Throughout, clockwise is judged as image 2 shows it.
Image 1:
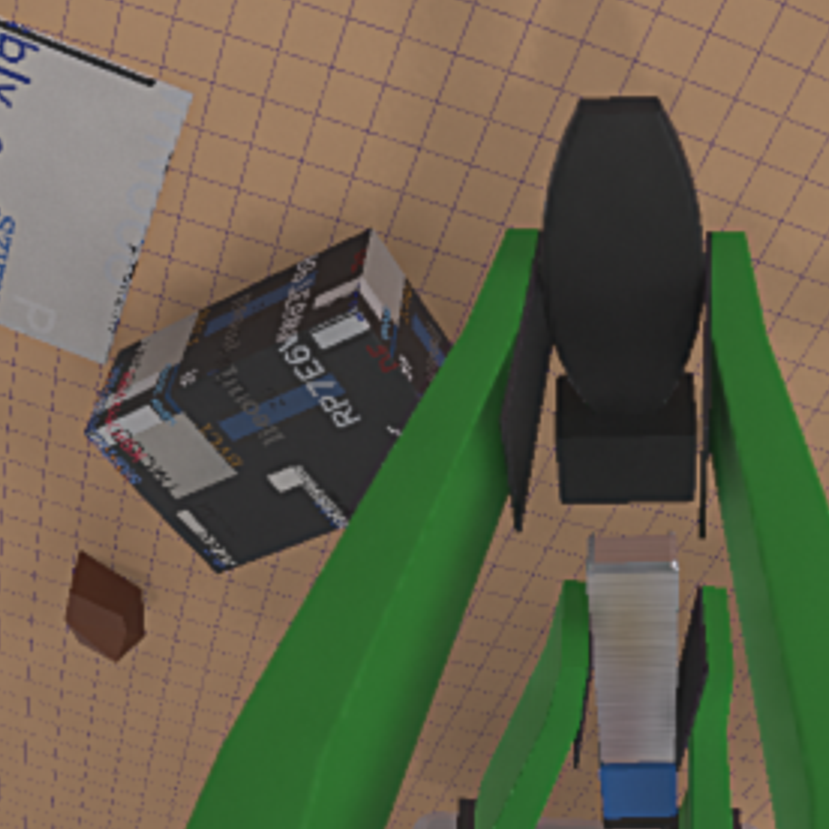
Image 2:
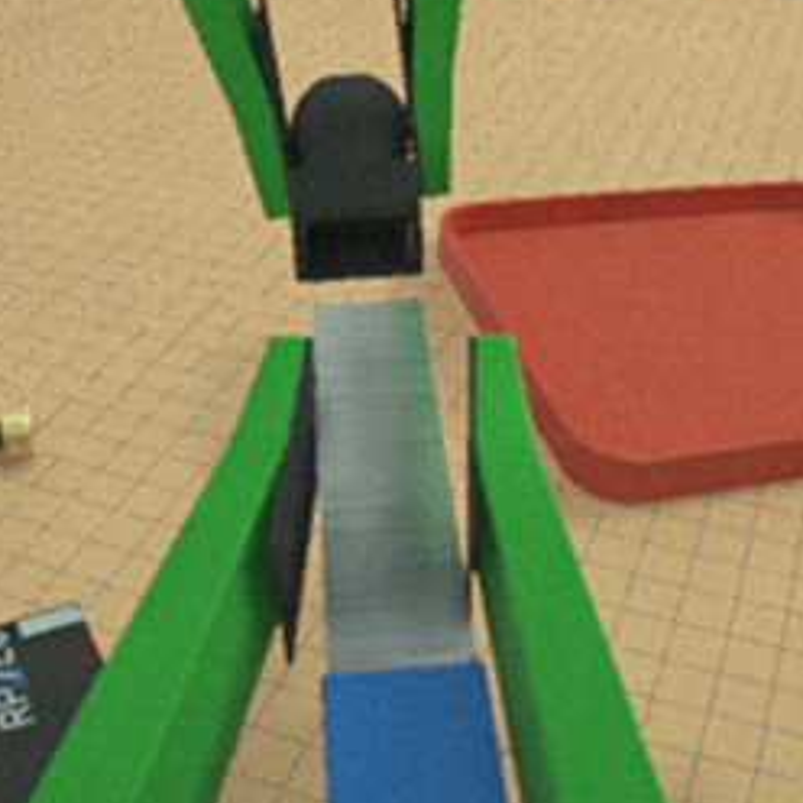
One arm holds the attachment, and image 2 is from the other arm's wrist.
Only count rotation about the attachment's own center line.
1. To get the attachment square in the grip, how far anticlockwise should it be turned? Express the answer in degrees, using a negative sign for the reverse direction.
5
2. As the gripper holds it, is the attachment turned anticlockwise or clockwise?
Clockwise
